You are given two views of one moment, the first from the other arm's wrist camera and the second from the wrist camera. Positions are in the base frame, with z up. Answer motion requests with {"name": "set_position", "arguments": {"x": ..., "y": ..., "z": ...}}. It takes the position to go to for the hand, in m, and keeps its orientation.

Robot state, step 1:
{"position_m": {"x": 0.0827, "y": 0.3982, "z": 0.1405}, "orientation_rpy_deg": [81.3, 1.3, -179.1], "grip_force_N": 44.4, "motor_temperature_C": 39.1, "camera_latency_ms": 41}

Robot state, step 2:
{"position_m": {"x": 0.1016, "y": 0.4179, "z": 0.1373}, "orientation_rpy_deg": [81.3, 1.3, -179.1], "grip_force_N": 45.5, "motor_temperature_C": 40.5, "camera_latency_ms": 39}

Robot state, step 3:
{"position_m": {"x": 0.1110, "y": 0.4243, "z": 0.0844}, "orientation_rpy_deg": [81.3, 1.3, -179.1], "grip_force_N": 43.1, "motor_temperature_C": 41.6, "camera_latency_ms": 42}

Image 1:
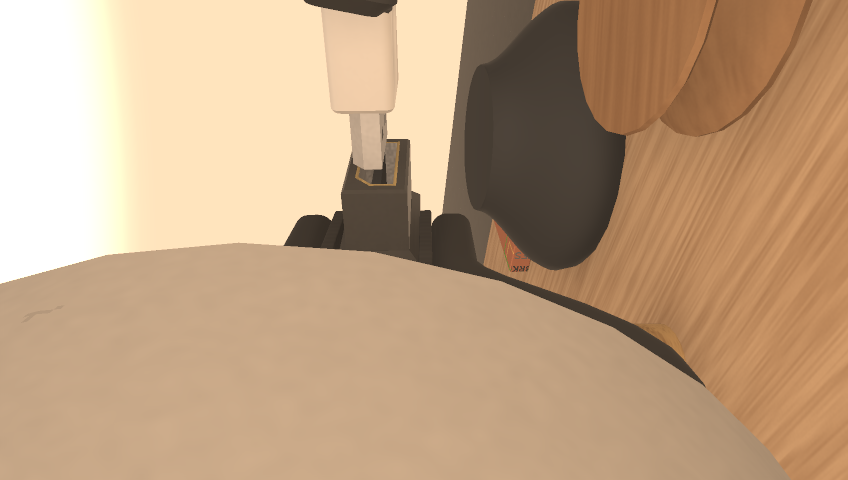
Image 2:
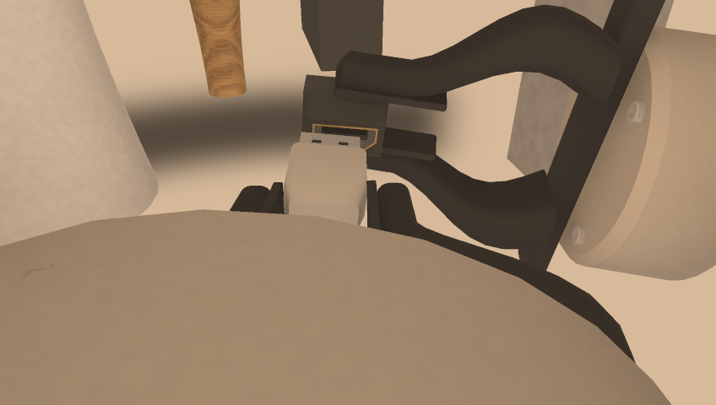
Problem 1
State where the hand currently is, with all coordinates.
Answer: {"x": 0.1110, "y": 0.4243, "z": 0.0844}
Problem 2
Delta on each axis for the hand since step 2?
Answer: {"x": 0.0094, "y": 0.0064, "z": -0.0529}
